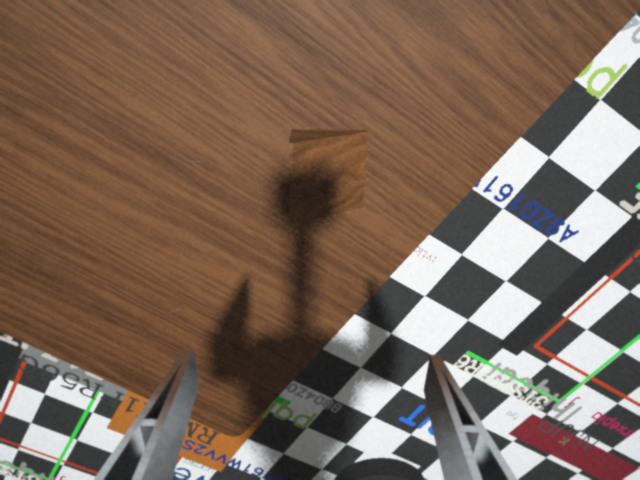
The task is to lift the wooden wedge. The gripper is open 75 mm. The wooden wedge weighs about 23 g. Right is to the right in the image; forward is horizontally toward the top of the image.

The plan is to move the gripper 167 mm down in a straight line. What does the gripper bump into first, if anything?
The table
